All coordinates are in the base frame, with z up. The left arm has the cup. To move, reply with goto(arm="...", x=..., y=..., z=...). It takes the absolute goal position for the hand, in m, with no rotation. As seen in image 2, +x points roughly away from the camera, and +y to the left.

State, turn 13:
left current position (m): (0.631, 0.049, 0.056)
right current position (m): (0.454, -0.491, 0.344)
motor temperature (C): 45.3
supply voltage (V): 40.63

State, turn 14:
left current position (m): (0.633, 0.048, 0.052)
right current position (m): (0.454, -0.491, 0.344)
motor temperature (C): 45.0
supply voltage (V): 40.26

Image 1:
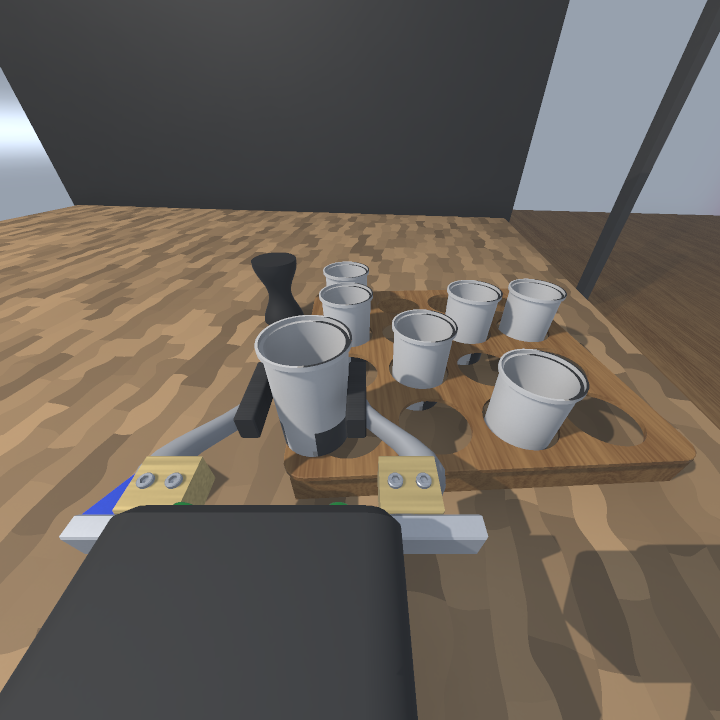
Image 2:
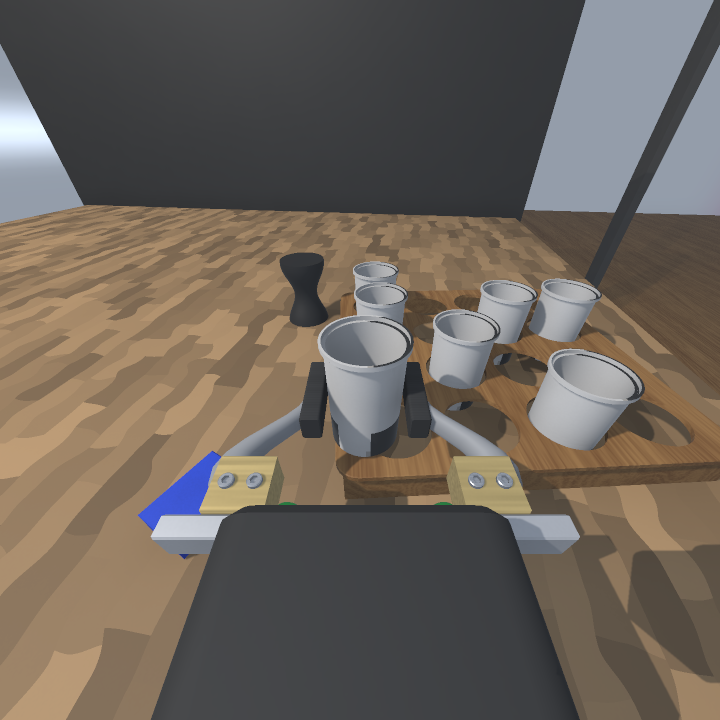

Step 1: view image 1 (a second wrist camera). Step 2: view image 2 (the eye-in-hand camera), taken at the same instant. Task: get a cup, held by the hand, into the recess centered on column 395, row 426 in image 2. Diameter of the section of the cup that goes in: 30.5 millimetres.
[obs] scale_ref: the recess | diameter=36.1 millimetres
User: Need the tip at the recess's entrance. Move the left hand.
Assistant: goto(arm="left", x=0.637, y=0.033, z=0.050)

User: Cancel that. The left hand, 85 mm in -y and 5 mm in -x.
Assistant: goto(arm="left", x=0.628, y=-0.037, z=0.052)
